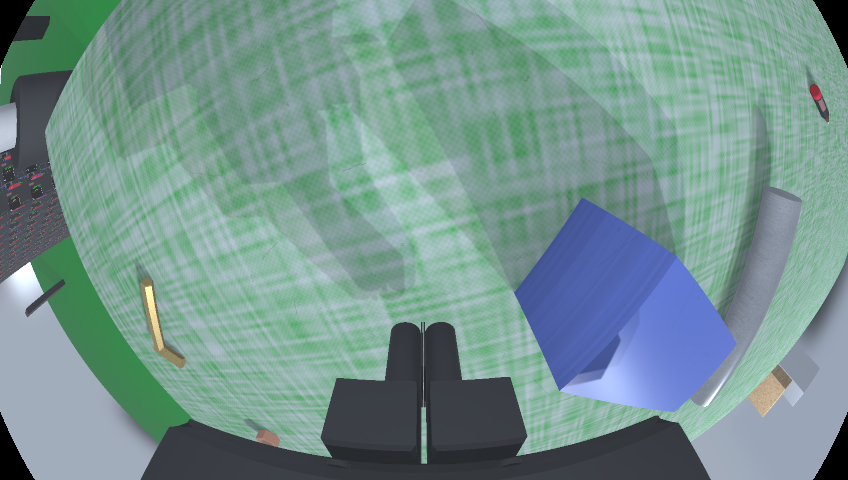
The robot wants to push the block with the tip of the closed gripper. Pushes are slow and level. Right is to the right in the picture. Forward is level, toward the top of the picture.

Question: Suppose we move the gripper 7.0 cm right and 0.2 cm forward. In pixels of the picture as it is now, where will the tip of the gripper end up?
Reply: (596, 327)

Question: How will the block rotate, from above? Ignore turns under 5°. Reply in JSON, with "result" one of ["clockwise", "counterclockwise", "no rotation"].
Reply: {"result": "clockwise"}

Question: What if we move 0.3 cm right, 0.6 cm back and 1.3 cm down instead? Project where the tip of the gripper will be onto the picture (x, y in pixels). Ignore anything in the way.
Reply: (430, 333)

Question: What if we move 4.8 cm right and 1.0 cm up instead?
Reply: (557, 355)

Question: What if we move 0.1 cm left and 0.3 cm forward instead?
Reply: (419, 338)
